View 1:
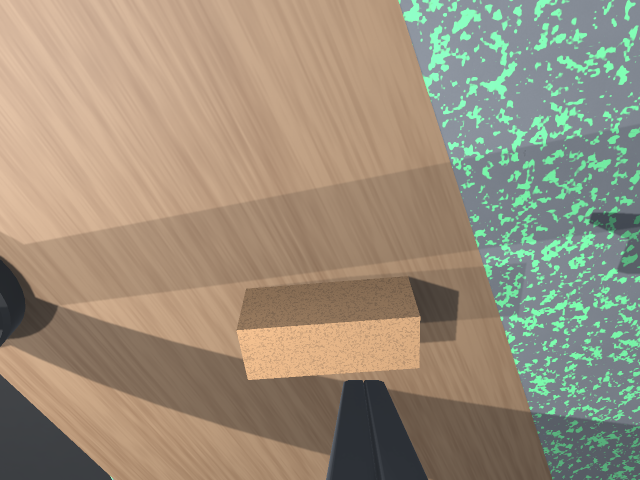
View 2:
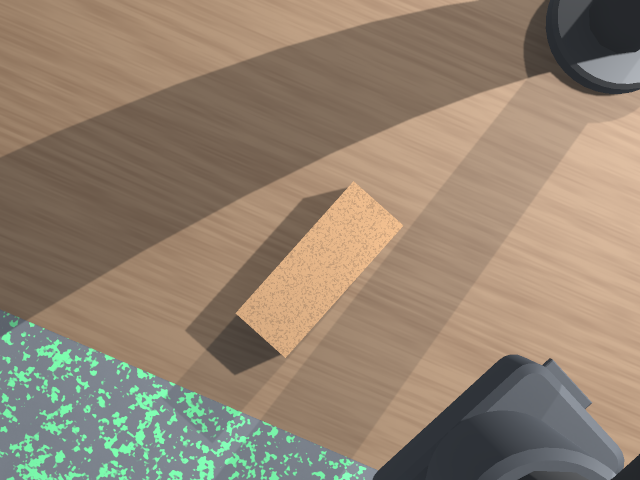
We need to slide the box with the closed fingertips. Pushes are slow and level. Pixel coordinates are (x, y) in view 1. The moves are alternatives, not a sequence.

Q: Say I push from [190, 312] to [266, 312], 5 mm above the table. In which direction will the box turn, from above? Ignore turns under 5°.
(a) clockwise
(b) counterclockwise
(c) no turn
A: c

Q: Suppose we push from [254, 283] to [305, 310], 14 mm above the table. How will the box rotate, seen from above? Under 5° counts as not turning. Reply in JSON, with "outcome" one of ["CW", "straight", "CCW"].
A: {"outcome": "CCW"}

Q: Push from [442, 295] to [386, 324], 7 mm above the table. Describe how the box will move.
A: It slides, and turns clockwise by about 15° (seen from above).

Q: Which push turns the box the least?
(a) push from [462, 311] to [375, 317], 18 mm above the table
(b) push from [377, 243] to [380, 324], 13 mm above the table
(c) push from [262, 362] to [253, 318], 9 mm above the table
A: (a)

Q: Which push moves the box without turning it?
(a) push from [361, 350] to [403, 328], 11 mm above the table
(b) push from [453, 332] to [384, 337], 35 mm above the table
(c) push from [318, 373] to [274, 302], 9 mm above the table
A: (b)

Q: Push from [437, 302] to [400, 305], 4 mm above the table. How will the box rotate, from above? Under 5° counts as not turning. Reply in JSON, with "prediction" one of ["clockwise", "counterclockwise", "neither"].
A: {"prediction": "neither"}

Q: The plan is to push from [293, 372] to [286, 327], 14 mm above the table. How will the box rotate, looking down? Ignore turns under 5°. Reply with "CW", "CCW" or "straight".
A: CW

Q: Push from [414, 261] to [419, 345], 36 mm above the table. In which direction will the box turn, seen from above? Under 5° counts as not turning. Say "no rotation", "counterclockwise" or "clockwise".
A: clockwise
